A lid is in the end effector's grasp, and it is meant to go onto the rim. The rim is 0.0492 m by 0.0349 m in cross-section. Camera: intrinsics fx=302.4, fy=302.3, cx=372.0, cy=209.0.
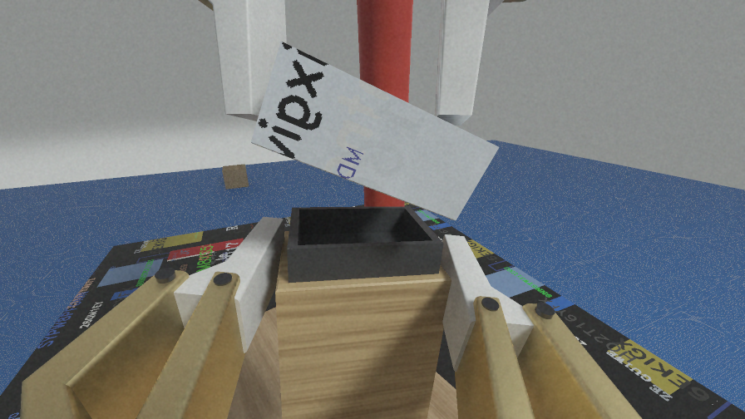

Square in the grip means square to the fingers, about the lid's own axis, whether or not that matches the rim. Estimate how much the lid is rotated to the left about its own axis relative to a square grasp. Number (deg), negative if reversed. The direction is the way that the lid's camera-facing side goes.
-18

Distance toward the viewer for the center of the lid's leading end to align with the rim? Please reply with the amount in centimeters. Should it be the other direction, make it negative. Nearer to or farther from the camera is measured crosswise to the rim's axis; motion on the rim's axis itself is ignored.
-1.23

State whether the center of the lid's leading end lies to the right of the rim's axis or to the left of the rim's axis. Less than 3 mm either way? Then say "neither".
neither

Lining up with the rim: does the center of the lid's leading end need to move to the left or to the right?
right

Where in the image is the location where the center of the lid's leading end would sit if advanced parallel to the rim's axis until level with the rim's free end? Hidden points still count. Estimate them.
(353, 238)

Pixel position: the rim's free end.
(360, 223)

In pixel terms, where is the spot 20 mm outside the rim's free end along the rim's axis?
(363, 169)

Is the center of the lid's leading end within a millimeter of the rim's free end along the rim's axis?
no

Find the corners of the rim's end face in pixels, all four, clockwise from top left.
(291, 207), (409, 206), (443, 243), (287, 248)

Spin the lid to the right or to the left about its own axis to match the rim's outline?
right

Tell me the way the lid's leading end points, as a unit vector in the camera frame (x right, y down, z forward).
[-0.41, 0.85, 0.33]

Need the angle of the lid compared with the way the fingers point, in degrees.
25 degrees

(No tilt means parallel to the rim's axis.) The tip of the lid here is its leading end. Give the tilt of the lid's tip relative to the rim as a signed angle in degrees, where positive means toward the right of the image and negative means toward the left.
-20°

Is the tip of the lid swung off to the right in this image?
No.

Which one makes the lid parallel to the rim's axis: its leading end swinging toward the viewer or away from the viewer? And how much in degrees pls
toward, 1 degree

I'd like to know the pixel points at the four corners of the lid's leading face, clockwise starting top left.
(250, 143), (278, 118), (416, 176), (455, 221)

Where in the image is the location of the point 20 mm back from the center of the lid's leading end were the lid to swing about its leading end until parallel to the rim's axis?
(360, 91)

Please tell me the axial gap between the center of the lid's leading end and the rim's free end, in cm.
2.41 cm
